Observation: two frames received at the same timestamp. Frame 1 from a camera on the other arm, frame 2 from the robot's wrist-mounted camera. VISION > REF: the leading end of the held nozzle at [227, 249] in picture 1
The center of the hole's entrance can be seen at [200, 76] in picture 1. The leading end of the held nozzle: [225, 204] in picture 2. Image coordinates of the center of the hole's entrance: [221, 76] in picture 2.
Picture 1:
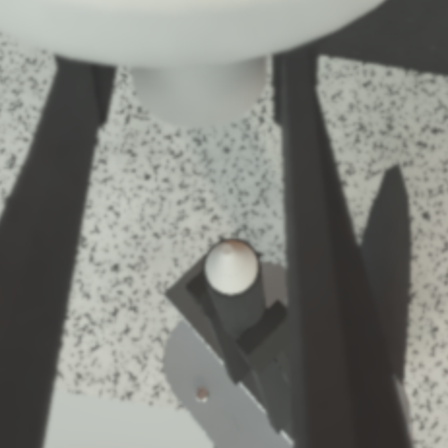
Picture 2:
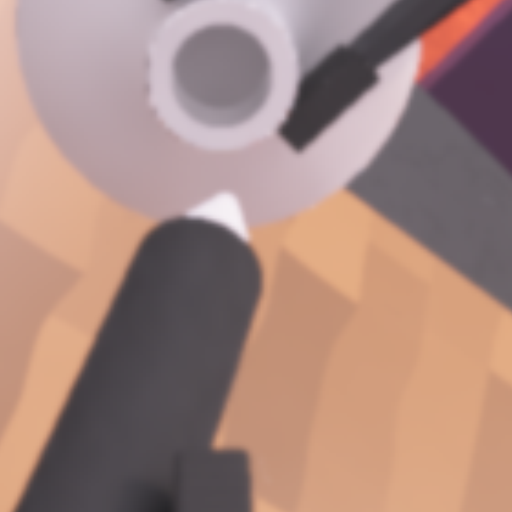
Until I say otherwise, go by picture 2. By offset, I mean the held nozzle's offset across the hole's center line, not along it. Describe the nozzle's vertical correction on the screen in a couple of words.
Move it up

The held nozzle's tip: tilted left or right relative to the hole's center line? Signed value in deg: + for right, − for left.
10.7

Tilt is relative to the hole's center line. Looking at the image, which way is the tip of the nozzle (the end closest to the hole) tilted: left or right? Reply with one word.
right

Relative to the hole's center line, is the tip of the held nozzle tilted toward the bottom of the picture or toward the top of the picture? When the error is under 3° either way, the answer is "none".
Up
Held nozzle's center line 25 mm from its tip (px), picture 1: [233, 276]
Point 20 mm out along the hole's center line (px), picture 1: [206, 150]
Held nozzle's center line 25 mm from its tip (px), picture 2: [180, 319]
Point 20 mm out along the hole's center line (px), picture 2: [223, 104]
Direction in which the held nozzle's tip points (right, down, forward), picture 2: [0.19, -0.59, 0.78]
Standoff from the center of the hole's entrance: 58.1 mm
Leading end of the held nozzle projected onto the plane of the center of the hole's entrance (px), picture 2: [219, 101]
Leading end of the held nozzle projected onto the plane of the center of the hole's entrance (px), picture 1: [215, 64]

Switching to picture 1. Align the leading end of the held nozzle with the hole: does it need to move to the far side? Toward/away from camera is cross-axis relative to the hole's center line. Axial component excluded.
No

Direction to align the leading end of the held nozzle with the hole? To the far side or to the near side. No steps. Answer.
Near side
